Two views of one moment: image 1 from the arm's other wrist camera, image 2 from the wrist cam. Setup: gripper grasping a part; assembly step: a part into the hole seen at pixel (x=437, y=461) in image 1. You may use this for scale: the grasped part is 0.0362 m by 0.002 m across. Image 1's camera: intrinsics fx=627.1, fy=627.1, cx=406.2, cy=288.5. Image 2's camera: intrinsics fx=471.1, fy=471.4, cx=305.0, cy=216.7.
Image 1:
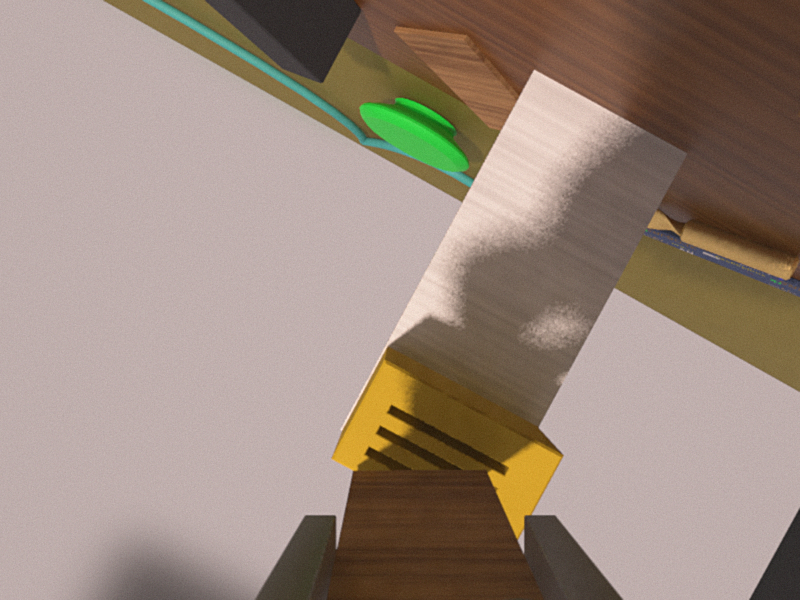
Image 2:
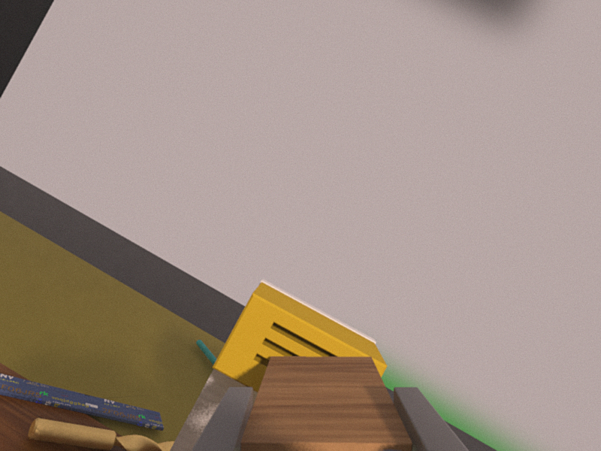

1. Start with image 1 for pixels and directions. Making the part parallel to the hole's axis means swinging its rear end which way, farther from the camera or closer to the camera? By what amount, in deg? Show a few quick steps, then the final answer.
If it were straight, the part would be seen about 18° from end-on
It's seen about 19° from end-on
Its rear end leans 19 - 18 = 1° farther from the camera, so its tip points closer to the camera
Final answer: closer, 1 degree
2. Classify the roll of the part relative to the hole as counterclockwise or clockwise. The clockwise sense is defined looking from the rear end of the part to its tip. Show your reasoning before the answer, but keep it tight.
Across its tip, its midline runs from (352, 473) to (486, 473)
Matched to the hole, that would run from (360, 442) to (478, 504)
So it's rolled about 28° counterclockwise
Final answer: counterclockwise
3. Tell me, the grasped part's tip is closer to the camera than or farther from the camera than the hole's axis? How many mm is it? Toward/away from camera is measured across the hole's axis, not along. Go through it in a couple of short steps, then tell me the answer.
Image 1: tip at (419, 473), hole at (437, 461)
Image 2: tip at (321, 359), hole at (307, 365)
Let g be the gap along the axis, d the offset away from image 1's camera, and s the offset to the right in image 1
s ≈ -5.2 mm
In image 1 it looks 2.3 mm out along the axis: 0.29 g + 0.96 d + 0.05 s = 2.3
In image 2 it looks -2.1 mm out along the axis: 0.28 g - 0.95 d + 0.15 s = -2.1
Solving: g = 2.1 mm, d = 2.0 mm
Final answer: farther, 2.0 mm
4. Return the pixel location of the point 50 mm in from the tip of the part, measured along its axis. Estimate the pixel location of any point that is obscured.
(430, 560)
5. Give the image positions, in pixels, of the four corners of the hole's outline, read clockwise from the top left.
(380, 425), (498, 488), (493, 496), (375, 433)
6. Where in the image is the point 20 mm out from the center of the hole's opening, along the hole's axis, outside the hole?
(441, 485)
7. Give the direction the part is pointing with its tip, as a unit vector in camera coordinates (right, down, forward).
[-0.02, -0.04, 1.00]
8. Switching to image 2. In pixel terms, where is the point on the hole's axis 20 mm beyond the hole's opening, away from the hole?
(307, 383)
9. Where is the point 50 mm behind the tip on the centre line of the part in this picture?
(323, 410)
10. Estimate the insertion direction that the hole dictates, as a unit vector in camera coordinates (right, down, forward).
[0.01, 0.02, 1.00]
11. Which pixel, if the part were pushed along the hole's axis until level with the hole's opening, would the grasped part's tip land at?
(320, 357)
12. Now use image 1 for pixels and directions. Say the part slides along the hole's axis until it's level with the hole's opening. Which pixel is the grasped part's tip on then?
(419, 471)
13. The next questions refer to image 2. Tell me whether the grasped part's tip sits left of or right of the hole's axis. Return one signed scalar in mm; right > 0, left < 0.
4.9
